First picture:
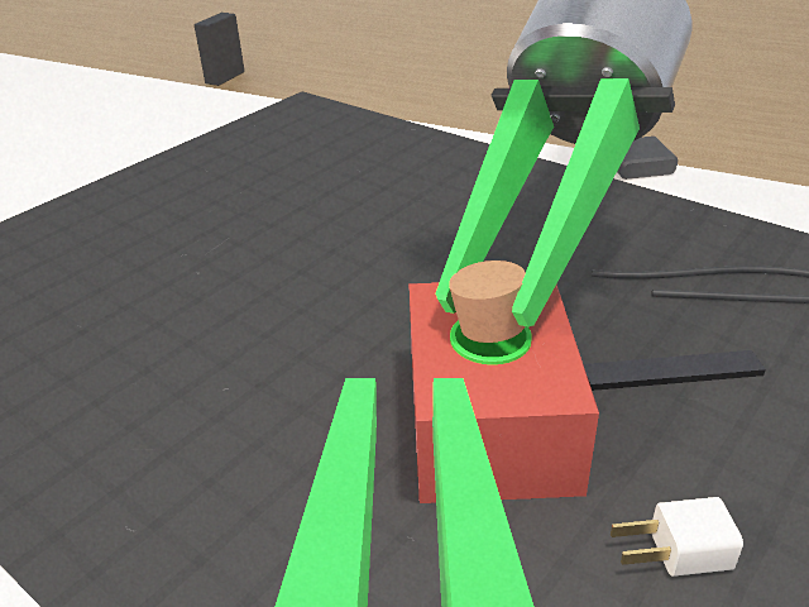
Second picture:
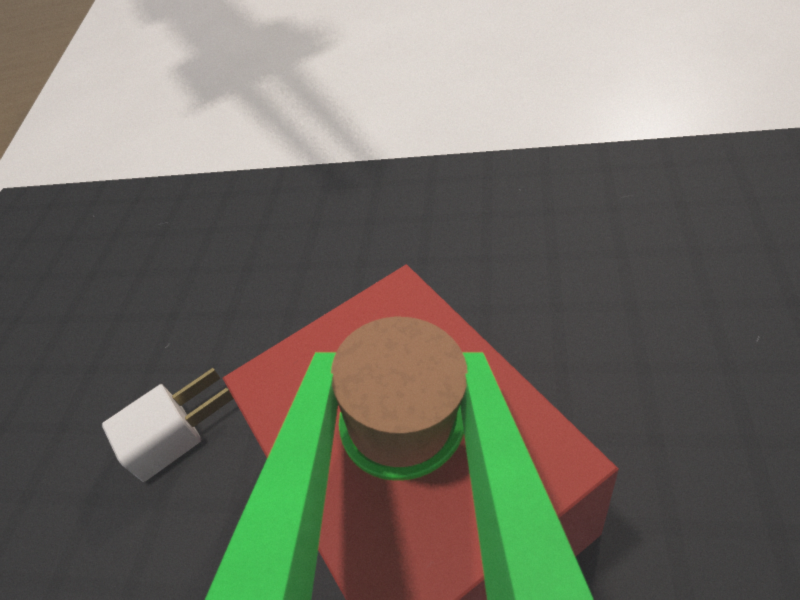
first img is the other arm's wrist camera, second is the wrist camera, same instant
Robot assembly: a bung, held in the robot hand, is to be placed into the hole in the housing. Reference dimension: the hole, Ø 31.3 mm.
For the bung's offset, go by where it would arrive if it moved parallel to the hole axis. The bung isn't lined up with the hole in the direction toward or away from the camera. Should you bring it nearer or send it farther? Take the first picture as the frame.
Nearer
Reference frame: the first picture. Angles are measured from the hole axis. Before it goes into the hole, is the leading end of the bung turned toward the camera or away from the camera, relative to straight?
toward
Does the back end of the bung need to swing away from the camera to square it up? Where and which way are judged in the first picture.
No
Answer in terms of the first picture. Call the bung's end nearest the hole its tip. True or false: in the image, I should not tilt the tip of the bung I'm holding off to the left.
False
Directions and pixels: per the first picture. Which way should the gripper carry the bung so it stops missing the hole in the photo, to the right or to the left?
It should carry it to the left.
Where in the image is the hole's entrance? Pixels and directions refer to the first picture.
(490, 334)
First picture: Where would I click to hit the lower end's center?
(493, 324)
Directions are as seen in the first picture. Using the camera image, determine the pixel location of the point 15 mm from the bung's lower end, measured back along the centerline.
(489, 295)
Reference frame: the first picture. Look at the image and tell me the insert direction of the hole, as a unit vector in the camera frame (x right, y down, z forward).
[0.04, 0.81, 0.59]
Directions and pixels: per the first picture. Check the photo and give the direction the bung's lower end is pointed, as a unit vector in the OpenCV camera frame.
[0.17, 0.85, 0.49]
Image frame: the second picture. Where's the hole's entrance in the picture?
(401, 414)
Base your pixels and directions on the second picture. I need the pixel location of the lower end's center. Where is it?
(399, 416)
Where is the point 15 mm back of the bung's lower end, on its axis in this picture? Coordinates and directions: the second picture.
(399, 387)
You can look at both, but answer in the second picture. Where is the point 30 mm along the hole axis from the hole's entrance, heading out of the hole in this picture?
(380, 353)
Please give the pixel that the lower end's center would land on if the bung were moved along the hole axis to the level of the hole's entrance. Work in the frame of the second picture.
(401, 423)
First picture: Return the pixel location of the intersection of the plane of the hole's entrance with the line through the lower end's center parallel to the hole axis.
(493, 331)
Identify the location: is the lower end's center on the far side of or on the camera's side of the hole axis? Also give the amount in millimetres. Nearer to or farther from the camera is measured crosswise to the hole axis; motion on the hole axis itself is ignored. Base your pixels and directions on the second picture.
3 mm to the camera's side
